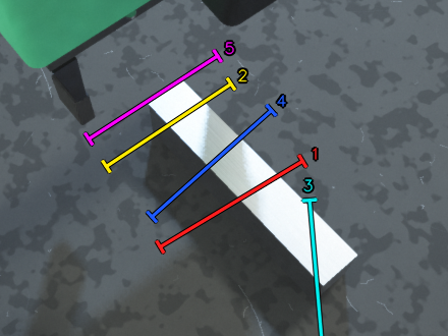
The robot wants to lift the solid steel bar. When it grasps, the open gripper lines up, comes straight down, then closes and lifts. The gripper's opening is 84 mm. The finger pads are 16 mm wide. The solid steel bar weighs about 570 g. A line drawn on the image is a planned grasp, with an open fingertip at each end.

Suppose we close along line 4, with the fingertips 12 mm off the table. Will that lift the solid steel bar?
Yes
